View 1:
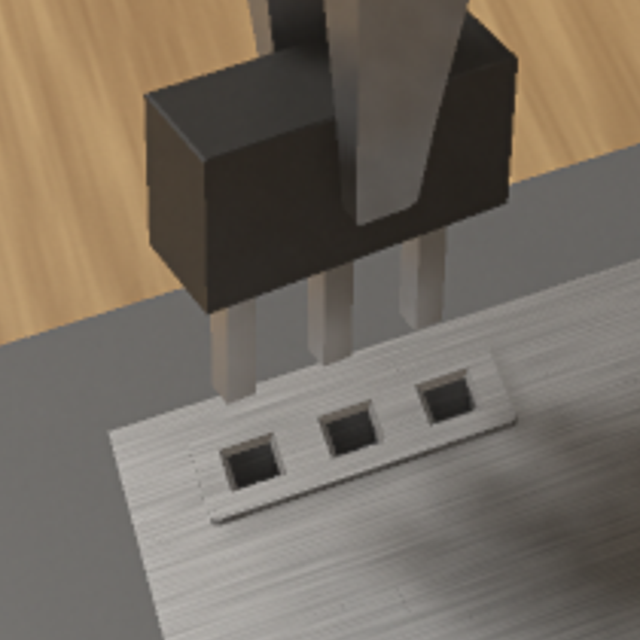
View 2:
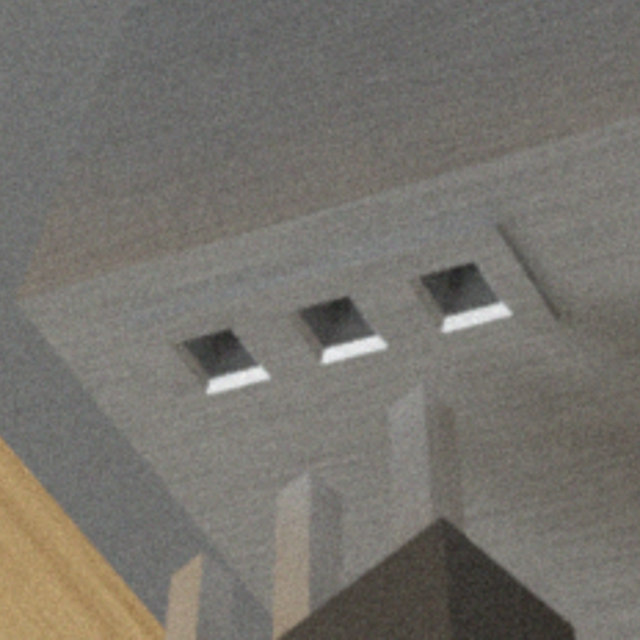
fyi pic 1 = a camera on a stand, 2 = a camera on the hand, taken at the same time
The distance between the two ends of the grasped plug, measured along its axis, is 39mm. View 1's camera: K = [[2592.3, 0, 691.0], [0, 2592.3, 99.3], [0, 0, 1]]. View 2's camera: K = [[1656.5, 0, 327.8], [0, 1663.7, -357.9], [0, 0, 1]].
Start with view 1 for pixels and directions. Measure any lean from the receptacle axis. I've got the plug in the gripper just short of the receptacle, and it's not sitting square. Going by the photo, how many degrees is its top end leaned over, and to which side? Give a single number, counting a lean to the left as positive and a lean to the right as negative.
-11.5°

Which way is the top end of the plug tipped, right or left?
It's tipped right.

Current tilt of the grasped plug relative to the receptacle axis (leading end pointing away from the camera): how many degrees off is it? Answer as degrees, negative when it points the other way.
-5.2

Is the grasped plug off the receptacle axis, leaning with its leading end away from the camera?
No

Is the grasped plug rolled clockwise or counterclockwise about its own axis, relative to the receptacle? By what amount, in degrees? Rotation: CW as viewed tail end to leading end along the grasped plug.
15.6° counterclockwise

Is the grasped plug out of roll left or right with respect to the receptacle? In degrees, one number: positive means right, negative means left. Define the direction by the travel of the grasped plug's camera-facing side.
15.6

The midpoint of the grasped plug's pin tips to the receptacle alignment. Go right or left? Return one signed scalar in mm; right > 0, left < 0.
0

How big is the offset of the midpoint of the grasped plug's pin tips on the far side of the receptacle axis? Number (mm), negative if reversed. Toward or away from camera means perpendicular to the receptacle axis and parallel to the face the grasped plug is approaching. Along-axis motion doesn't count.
-1

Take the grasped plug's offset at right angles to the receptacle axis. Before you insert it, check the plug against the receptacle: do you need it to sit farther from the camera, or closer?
Farther

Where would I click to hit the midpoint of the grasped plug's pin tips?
(329, 352)

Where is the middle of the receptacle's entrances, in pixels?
(351, 429)

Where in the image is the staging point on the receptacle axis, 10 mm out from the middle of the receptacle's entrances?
(337, 375)

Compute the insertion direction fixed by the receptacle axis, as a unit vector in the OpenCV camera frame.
[0.07, 0.70, 0.71]

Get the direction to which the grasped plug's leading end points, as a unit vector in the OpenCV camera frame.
[-0.10, 0.79, 0.60]

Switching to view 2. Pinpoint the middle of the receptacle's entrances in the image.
(335, 330)

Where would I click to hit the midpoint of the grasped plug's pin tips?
(309, 494)

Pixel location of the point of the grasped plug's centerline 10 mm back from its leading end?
(308, 604)

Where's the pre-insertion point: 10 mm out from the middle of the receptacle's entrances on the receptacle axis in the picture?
(318, 431)

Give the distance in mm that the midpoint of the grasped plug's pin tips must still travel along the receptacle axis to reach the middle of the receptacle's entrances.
15 mm

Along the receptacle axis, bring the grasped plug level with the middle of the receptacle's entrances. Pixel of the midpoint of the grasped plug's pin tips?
(336, 335)

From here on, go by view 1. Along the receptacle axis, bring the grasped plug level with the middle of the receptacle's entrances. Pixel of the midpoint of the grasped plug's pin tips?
(350, 433)
